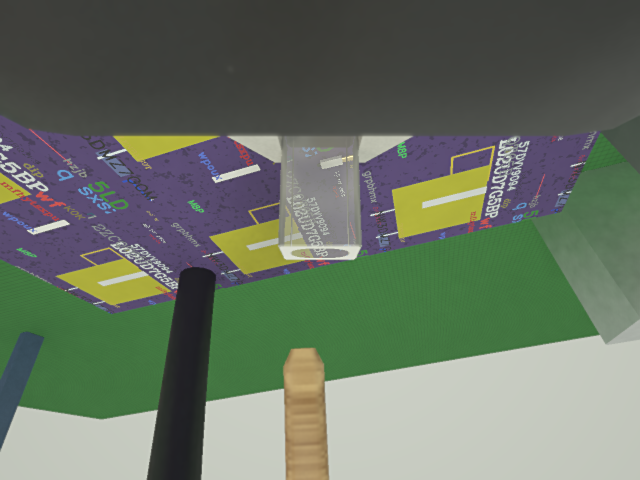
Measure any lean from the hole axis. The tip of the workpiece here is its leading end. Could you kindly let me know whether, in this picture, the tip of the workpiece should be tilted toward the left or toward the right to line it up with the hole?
The tip should be tilted toward the right.

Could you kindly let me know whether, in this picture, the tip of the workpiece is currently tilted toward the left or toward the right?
The tip is tilted toward the left.

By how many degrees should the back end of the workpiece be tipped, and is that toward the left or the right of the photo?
3°, toward the left.

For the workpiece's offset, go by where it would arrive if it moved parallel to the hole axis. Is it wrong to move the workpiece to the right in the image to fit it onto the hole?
No
